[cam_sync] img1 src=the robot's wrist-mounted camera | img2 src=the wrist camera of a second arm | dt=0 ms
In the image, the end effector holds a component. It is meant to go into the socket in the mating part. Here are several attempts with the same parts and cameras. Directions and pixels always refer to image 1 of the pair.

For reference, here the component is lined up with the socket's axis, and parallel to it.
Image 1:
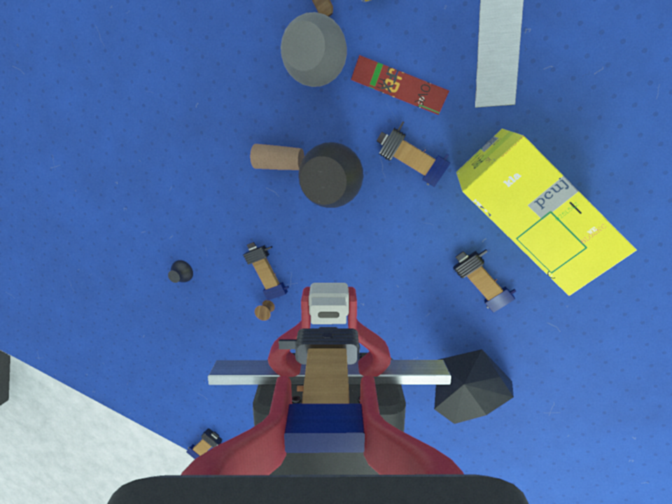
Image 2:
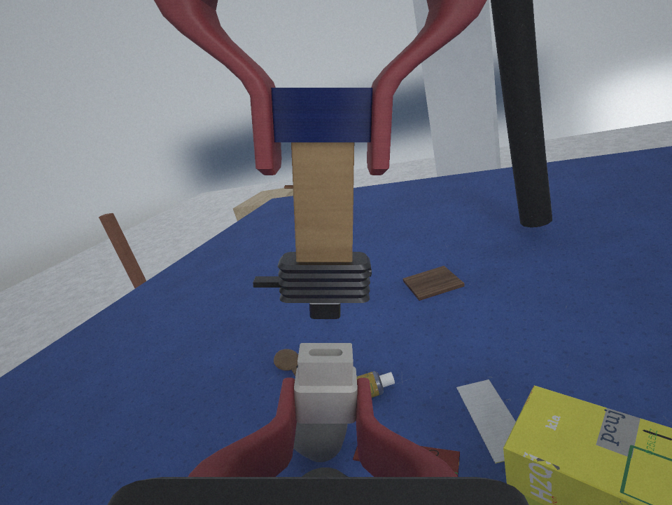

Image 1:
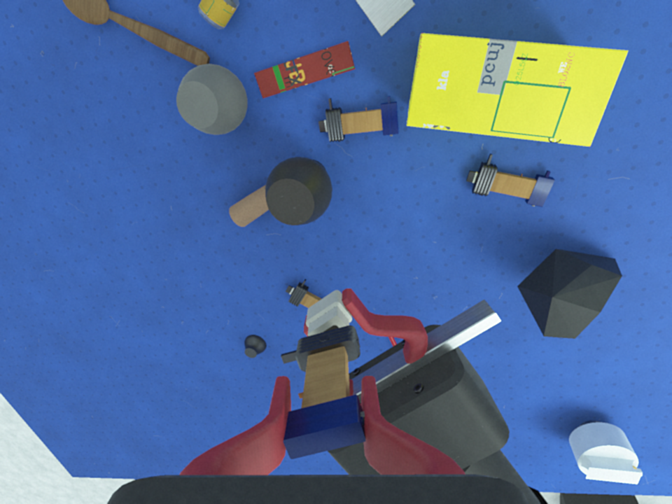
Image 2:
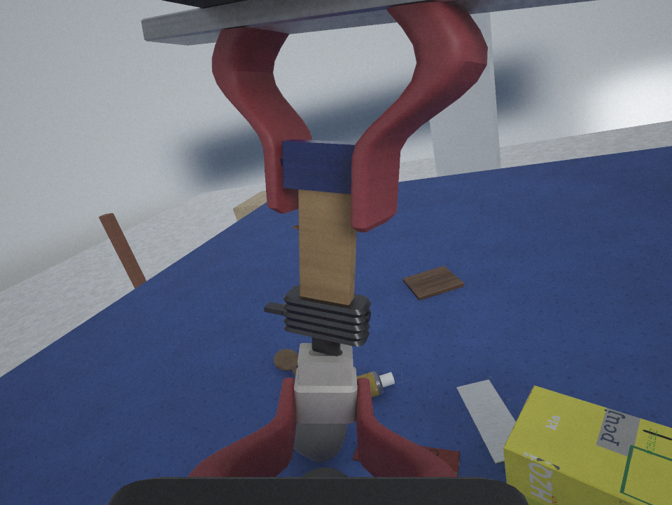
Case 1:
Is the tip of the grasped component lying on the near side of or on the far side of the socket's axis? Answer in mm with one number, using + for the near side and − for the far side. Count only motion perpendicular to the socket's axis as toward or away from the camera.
0.1

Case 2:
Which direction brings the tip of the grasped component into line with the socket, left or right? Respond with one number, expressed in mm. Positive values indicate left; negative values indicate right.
0.1

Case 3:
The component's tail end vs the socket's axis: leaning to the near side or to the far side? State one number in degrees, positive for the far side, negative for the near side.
-2

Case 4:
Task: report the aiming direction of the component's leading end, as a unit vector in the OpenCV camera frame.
[0.00, -0.30, 0.95]

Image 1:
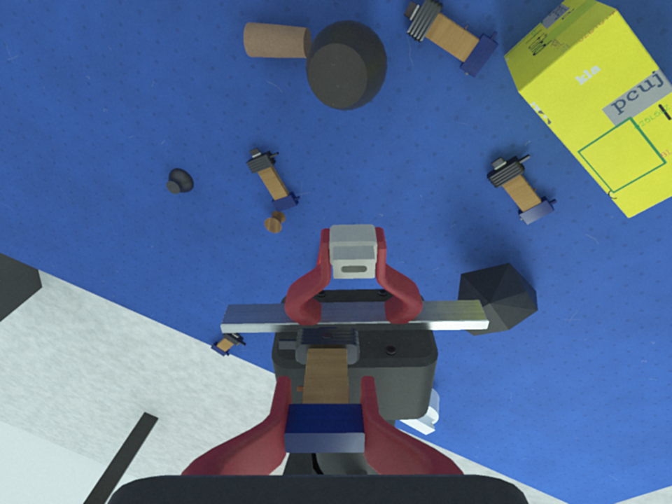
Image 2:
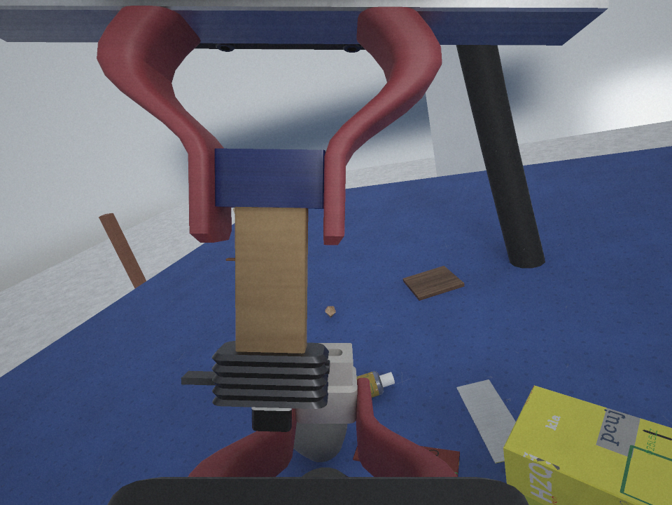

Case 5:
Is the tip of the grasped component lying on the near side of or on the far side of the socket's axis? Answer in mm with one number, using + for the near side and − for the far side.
-32.5

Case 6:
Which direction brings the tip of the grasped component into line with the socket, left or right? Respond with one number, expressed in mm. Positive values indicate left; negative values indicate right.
-11.0

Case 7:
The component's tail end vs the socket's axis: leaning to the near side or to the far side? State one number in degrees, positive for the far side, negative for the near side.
-18

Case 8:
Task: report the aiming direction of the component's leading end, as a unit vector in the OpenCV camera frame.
[0.00, -0.34, 0.94]
